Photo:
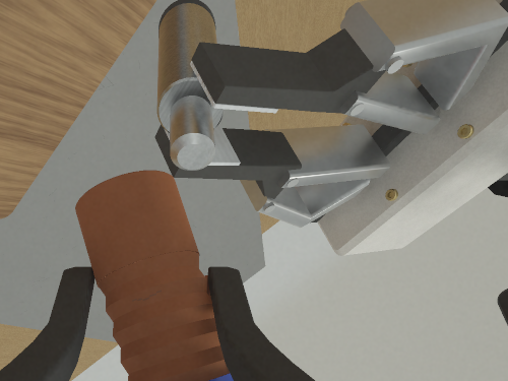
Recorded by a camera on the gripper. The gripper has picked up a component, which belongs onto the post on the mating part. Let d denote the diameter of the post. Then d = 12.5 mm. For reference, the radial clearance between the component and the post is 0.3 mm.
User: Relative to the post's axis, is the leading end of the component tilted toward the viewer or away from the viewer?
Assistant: toward
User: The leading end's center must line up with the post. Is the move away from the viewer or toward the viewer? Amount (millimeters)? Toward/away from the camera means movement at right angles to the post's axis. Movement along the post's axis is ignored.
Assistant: away, 15.7 mm
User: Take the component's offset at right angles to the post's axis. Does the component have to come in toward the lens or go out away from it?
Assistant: out
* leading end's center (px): [125, 196]
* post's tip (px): [192, 157]
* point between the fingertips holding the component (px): [151, 272]
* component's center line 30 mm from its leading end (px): [169, 336]
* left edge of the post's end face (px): [177, 157]
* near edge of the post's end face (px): [193, 144]
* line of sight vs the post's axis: 38 deg
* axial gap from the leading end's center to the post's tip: 32.6 mm
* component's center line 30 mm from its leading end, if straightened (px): [115, 320]
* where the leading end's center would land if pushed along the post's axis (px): [132, 104]
